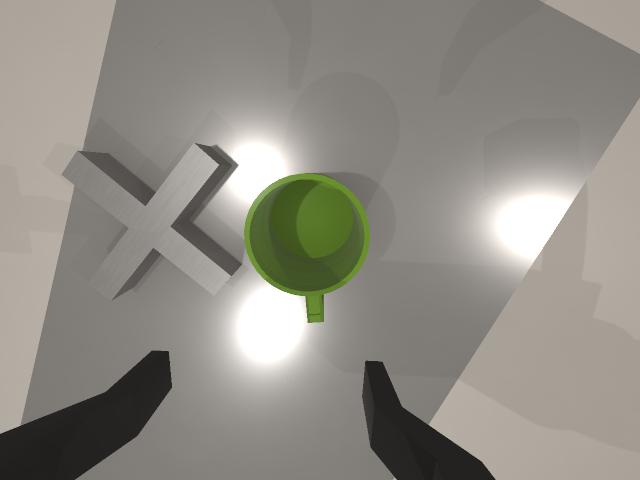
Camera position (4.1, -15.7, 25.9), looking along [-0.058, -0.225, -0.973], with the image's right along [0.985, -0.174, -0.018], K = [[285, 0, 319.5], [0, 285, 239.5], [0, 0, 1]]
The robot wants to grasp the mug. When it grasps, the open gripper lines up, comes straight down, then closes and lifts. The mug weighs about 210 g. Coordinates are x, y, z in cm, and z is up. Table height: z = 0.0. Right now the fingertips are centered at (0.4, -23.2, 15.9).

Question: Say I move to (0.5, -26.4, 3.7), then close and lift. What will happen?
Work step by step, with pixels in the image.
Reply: Open fingertips: (257, 304) and (350, 308)
Their height above the table: 3.7 cm
Way in: clear.
The fingers overlap it by 3.2 cm from their tips.
Width at the pads: 1.1 cm
Once gripped, the pads press on it head-on.
Weight: about 210 g
Center of mass: (311, 232), 6.0 cm horizontally from the middle of where it's gripped
The pads can hold that.
Answer: It's held firmly, and lifts cleanly.

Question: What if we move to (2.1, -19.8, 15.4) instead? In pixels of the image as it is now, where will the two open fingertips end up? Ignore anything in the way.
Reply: (192, 282) and (393, 292)

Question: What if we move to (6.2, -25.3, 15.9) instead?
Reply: (317, 394) and (509, 403)

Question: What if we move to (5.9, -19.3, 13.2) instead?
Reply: (290, 241) and (463, 249)

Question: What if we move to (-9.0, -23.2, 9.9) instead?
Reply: (78, 326) and (202, 332)
